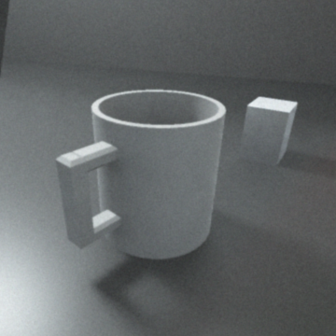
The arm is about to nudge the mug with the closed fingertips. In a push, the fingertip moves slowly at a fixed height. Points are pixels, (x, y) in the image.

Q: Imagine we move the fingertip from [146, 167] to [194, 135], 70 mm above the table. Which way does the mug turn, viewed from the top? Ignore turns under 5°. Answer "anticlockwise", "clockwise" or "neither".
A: anticlockwise
